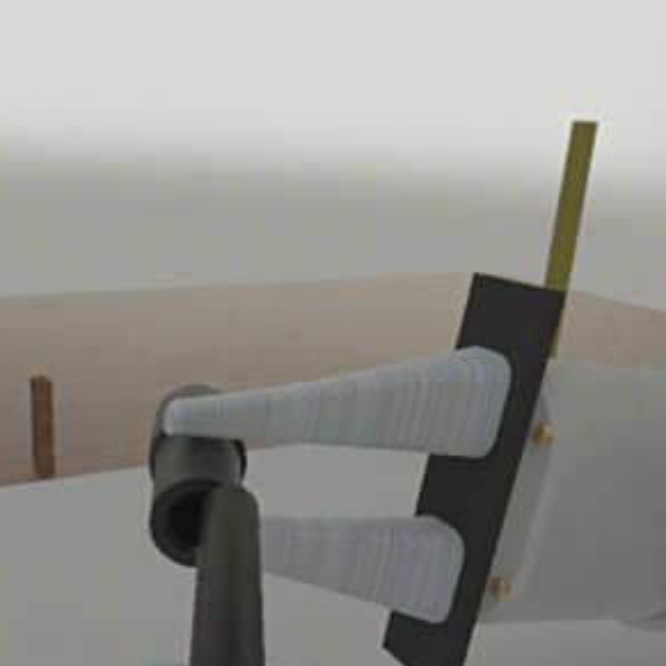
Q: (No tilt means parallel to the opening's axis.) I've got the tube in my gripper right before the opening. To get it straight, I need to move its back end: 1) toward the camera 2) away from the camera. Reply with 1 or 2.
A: 1
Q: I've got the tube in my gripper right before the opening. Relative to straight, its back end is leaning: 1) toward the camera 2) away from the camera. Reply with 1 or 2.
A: 2
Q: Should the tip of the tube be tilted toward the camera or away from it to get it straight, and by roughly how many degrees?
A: Away from the camera, 4°
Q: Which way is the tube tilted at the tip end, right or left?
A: Right
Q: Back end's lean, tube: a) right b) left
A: b
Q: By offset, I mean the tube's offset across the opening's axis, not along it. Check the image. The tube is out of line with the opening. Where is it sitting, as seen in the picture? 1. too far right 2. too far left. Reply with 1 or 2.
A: 1
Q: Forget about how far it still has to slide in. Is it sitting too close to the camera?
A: Yes
